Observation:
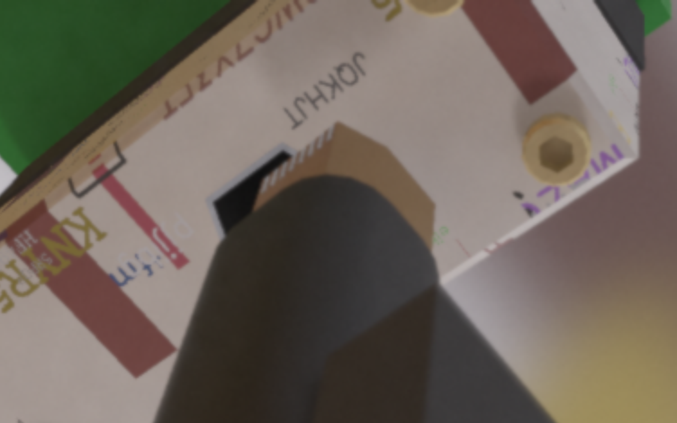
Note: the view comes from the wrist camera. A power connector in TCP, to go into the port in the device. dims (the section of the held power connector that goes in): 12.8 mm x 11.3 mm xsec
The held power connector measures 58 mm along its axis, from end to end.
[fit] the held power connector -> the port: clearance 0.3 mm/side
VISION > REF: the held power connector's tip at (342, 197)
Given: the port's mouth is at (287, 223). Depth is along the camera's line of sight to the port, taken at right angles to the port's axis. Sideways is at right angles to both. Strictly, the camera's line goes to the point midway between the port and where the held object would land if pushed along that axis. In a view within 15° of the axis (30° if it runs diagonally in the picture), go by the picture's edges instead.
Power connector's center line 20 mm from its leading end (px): (322, 296)
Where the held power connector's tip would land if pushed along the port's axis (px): (355, 167)
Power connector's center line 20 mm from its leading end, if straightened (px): (299, 293)
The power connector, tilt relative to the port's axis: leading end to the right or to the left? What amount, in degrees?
5° left
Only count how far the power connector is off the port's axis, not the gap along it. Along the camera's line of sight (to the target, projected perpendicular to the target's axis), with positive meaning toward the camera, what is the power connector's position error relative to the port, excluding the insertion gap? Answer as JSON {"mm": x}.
{"mm": 8.7}
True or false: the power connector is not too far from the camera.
True
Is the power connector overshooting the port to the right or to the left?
right
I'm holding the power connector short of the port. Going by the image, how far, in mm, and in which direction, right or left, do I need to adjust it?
3.5 mm, left
